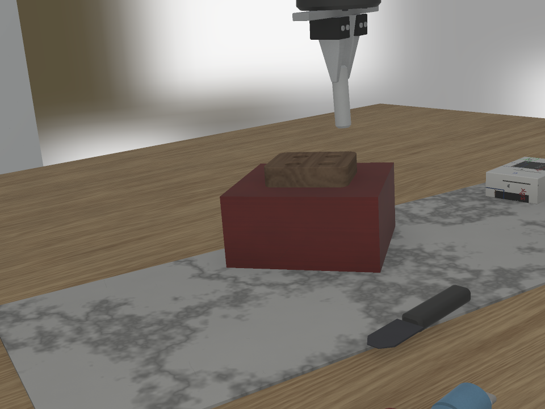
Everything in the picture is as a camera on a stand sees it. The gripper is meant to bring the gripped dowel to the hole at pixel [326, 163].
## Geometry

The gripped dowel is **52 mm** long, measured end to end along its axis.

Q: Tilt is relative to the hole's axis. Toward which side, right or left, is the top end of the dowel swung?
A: left
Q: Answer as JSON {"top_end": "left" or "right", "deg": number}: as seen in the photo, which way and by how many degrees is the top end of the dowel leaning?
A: {"top_end": "left", "deg": 2}
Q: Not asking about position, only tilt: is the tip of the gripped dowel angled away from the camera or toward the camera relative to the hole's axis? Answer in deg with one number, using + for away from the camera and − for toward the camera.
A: -3
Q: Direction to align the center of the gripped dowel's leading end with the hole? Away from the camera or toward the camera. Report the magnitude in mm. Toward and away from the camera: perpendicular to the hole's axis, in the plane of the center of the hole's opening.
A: Can't tell exactly from this view: somewhere between 43.0 mm toward and 27.0 mm toward. A closer look or another angle would help.
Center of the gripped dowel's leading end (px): (343, 127)
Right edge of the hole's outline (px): (335, 162)
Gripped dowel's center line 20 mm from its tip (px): (341, 104)
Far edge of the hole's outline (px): (326, 161)
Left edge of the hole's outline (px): (318, 163)
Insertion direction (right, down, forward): [0.07, 0.96, 0.27]
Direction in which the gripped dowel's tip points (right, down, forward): [0.10, 0.97, 0.22]
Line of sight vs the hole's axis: 77°
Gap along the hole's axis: 23.4 mm
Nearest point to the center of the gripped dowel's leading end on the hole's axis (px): (325, 135)
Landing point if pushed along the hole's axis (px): (344, 154)
